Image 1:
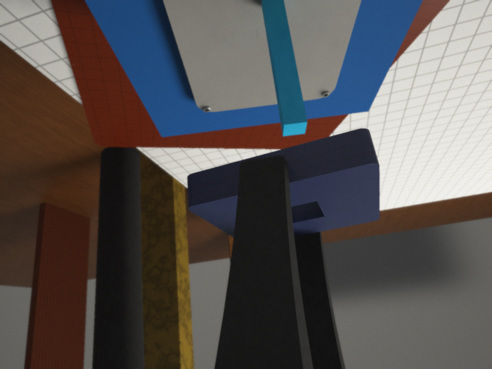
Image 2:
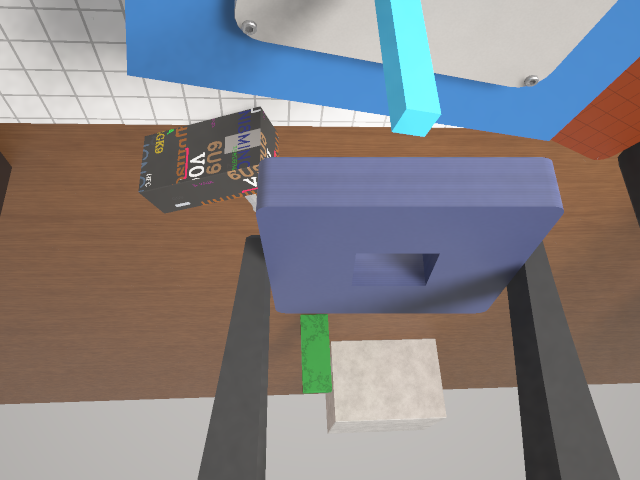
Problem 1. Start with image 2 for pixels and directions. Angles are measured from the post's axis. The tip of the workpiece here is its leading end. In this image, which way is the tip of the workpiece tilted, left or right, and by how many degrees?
Right, 2 degrees
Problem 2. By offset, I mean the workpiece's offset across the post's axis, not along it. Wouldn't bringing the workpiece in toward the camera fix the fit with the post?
Yes
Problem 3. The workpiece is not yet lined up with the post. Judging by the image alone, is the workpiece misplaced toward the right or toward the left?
Toward the left
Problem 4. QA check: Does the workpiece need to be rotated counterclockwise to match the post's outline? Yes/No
No
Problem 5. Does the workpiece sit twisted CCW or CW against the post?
It sits twisted 16° CCW.
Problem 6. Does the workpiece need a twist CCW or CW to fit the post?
It needs a 16° twist CW.
